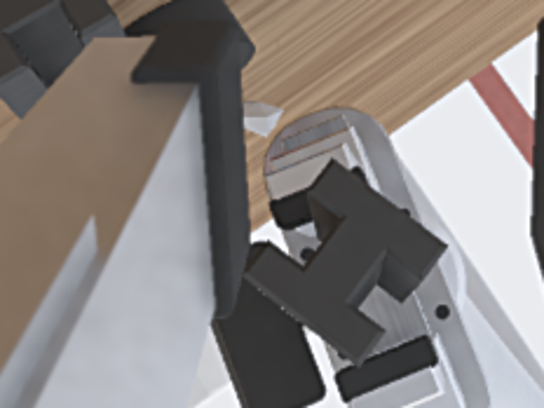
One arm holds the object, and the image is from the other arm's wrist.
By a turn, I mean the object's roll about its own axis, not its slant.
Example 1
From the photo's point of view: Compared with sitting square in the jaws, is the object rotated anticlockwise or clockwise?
anticlockwise
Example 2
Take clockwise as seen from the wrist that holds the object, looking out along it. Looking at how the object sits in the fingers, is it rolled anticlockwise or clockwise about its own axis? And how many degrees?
clockwise, 31°
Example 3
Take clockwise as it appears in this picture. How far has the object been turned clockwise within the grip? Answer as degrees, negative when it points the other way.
-31
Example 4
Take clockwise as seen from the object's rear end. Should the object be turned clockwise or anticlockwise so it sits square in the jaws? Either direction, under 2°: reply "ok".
anticlockwise
